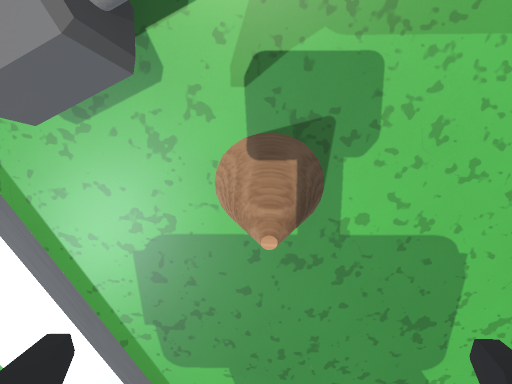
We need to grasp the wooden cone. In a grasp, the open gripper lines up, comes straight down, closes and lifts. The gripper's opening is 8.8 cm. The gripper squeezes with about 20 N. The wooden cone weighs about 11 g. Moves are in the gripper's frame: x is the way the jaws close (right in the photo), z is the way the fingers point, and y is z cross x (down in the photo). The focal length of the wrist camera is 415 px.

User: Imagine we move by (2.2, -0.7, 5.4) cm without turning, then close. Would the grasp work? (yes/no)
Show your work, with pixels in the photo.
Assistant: Open fingertips: (201, 202) and (471, 203)
Their height above the table: 1.8 cm
Way in: clear.
The fingers overlap it by 2.1 cm from their tips.
Width at the pads: 2.4 cm
Once gripped, the pads press on it about 25° from head-on.
Weight: about 11 g
Center of mass: (269, 198), 0.2 cm horizontally from the middle of where it's gripped
The pads can hold that.
Answer: yes
